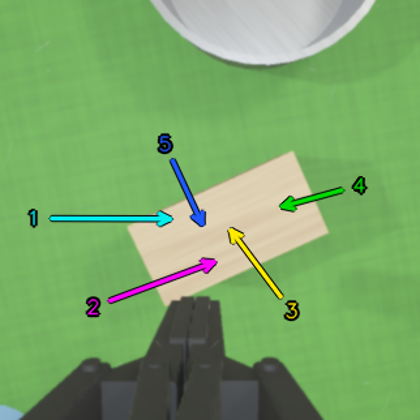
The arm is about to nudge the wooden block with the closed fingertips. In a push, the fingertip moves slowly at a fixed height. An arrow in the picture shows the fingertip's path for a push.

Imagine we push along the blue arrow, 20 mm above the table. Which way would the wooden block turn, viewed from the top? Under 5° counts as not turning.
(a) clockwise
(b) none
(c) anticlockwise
c

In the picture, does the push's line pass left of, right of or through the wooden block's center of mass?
Left of it

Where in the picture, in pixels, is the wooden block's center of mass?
(227, 223)

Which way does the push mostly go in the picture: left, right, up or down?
down
